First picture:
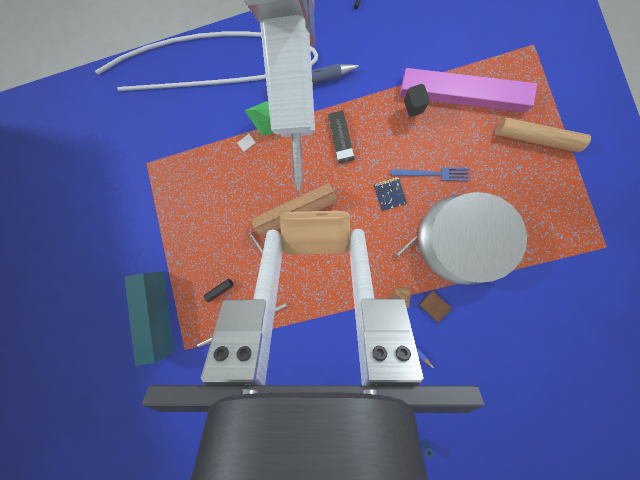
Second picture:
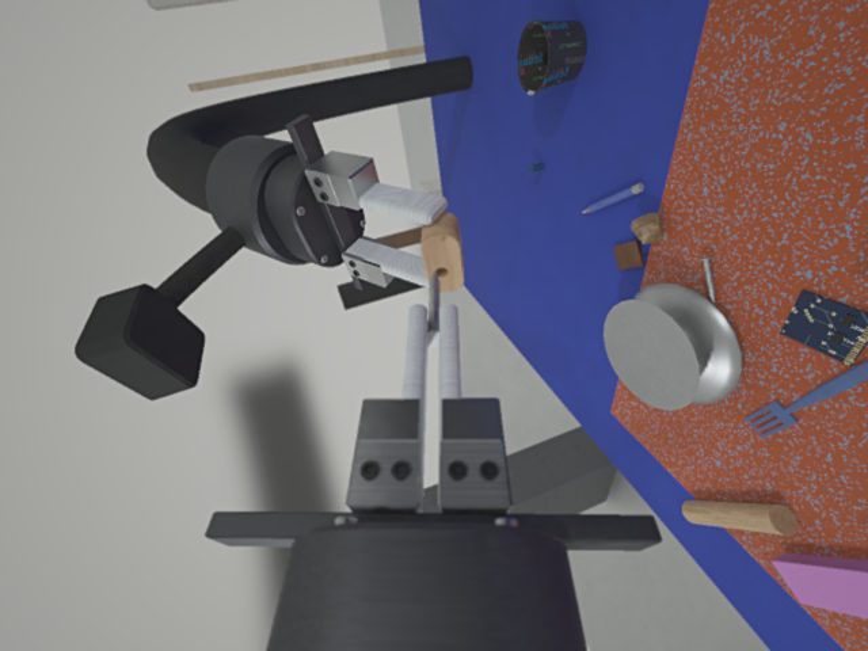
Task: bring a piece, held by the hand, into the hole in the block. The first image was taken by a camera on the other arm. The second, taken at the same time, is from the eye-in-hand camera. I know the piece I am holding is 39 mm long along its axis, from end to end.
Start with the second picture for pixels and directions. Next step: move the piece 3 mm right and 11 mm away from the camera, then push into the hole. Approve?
Yes. It's already straight, so go ahead.
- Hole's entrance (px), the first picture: (321, 214)
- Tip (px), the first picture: (298, 194)
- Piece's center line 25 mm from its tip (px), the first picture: (296, 141)
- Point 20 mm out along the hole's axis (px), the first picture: (320, 175)
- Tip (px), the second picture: (435, 270)
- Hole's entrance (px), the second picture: (441, 272)
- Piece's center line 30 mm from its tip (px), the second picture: (434, 321)
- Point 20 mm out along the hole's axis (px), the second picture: (441, 301)
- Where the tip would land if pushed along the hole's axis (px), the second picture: (435, 255)
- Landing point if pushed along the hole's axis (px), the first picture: (299, 215)
